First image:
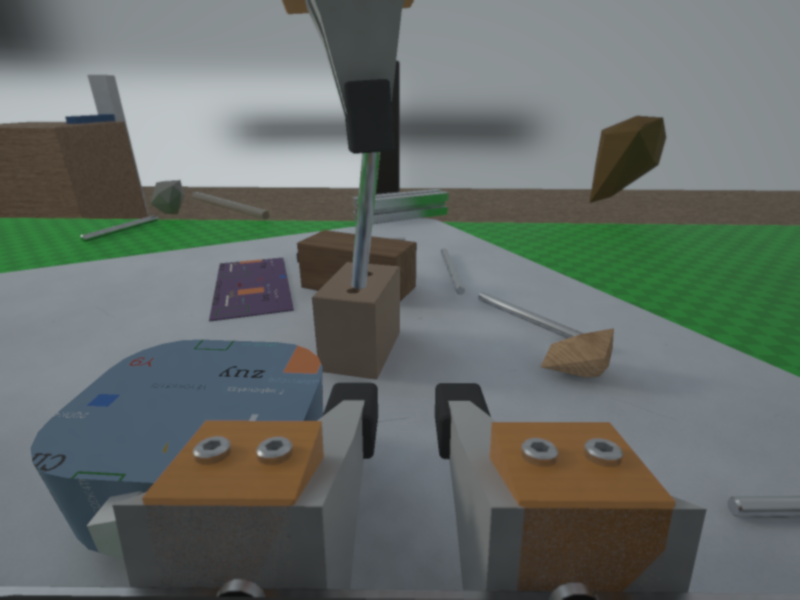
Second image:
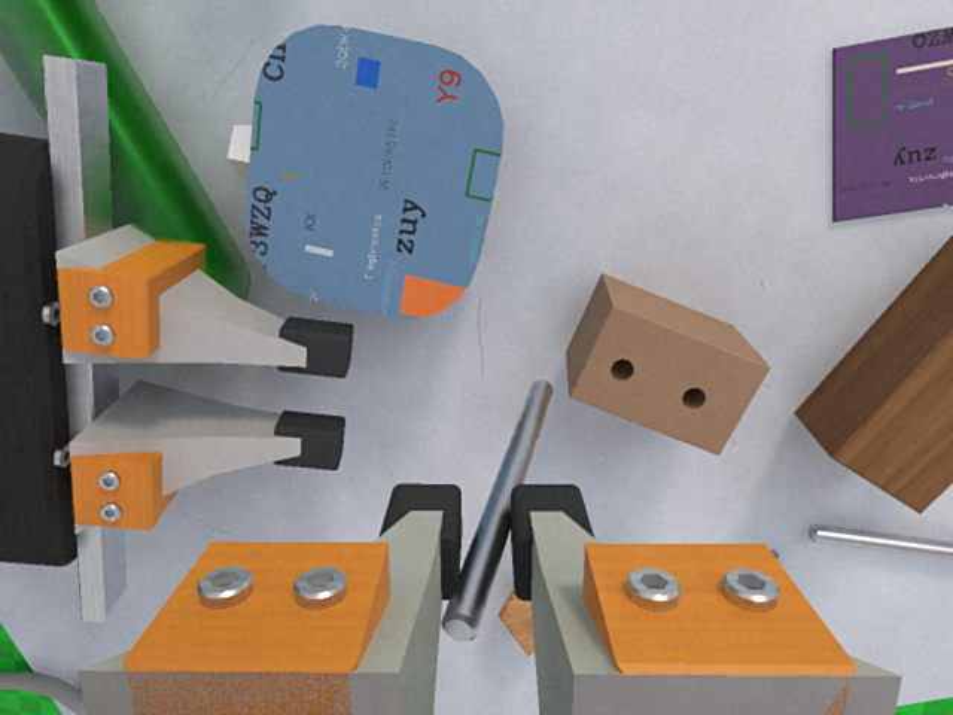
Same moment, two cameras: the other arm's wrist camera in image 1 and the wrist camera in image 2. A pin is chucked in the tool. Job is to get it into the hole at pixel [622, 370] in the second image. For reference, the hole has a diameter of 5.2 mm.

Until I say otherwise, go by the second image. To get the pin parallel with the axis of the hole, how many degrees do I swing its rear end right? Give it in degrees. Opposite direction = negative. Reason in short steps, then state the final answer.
Leading end at (542, 388)
50 mm back along its center line: (488, 543)
If it were straight, that would be at (538, 517)
The difference has a component of 54.4 px left
At about 6.69 px/mm, that's 54.4 / 6.69 = 8.1 mm
Its rear end leans asin(8.1 / 50) = 9° that way, so its leading end points right
Answer: 9

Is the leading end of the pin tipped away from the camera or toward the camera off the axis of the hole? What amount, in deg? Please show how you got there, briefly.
Leading end at (542, 388)
50 mm back along its center line: (488, 543)
If it were straight, that would be at (538, 517)
The difference has a component of 24.5 px away from the camera
At about 5.85 px/mm, that's 24.5 / 5.85 = 4.2 mm
Its rear end leans asin(4.2 / 50) = 5° that way, so its leading end points toward the camera
Answer: 5 degrees toward
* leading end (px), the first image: (358, 286)
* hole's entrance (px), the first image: (353, 290)
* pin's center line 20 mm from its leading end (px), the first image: (363, 230)
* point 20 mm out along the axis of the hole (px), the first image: (350, 239)
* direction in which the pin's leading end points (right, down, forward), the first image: [-0.13, 0.84, 0.53]
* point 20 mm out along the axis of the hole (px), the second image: (632, 405)
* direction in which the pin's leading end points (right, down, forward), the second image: [0.25, -0.43, 0.87]
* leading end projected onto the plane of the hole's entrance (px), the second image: (542, 373)
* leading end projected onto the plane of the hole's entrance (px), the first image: (359, 311)

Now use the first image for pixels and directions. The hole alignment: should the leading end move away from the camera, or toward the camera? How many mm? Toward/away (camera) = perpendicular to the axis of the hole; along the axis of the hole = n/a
17.9 mm away
